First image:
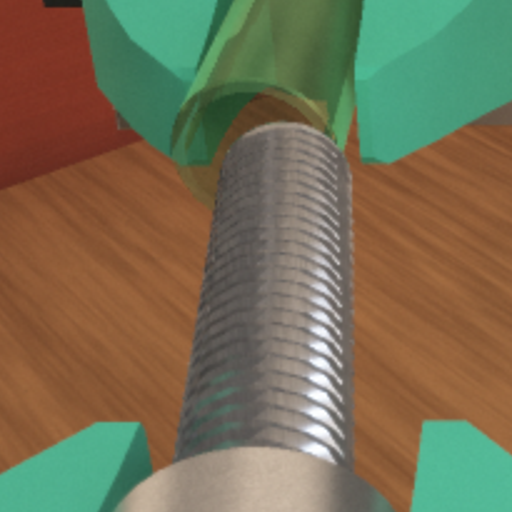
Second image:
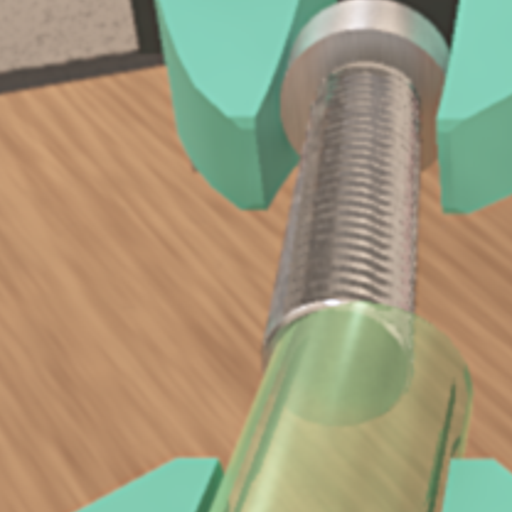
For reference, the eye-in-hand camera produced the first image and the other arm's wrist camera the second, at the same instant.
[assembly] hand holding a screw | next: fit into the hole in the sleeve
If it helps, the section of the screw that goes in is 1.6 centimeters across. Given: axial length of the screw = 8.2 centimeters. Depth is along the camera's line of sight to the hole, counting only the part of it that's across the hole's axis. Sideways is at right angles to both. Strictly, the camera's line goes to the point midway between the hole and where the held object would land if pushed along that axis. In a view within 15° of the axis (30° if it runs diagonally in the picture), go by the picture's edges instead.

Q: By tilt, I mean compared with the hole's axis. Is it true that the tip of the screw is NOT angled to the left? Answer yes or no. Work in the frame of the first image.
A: no

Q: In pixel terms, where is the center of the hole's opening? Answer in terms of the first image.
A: (255, 155)

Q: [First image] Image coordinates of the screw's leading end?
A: (286, 178)

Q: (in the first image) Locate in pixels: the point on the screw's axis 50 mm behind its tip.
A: (266, 435)

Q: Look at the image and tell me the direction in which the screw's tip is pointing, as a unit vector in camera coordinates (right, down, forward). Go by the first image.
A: [-0.13, -0.53, 0.84]

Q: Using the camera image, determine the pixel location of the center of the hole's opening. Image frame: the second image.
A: (371, 387)

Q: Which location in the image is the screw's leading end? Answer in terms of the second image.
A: (336, 369)

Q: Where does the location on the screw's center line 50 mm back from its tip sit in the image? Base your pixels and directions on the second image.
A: (361, 162)

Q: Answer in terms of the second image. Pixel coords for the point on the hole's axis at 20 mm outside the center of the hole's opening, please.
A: (400, 286)

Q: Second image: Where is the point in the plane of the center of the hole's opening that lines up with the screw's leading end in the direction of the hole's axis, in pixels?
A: (328, 393)

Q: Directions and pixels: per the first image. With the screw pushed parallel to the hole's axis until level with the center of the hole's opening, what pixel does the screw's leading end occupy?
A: (291, 161)

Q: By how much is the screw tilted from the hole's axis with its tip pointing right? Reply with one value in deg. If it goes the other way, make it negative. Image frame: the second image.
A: 6

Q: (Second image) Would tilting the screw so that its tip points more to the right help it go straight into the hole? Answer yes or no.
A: no
